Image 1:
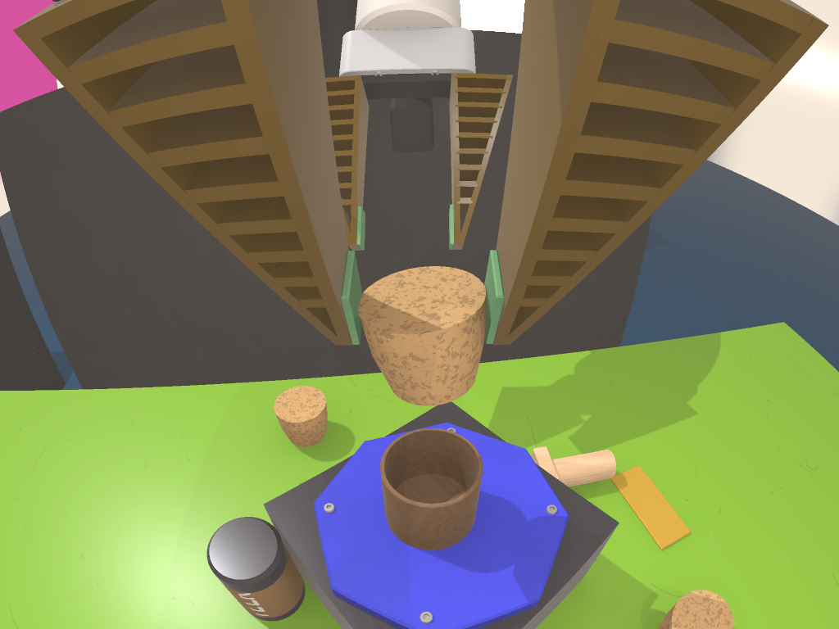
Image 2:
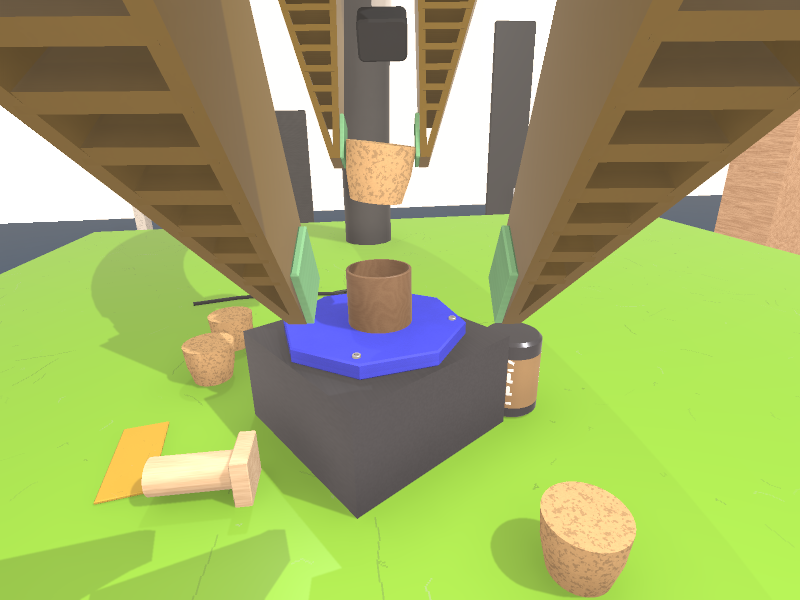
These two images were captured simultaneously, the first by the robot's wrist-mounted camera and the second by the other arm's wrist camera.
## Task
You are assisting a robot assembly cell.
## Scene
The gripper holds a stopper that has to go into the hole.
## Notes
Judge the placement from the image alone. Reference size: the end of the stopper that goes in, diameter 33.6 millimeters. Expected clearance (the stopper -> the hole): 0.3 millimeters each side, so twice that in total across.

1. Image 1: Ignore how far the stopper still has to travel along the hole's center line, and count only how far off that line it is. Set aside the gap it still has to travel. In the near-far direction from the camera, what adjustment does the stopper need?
Move it nearer the camera.
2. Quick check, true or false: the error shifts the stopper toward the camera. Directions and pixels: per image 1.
False
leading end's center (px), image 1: (432, 374)
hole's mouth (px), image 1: (431, 464)
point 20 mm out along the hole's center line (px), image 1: (432, 427)
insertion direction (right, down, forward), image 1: [0.01, 0.85, 0.53]
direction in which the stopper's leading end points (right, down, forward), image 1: [0.13, 0.83, 0.54]
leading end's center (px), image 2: (376, 200)
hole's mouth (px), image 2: (378, 267)
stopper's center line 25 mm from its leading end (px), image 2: (380, 150)
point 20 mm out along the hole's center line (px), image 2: (377, 232)
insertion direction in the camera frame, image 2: [0.01, 0.94, 0.34]
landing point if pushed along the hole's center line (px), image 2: (378, 270)
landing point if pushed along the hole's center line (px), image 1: (431, 454)
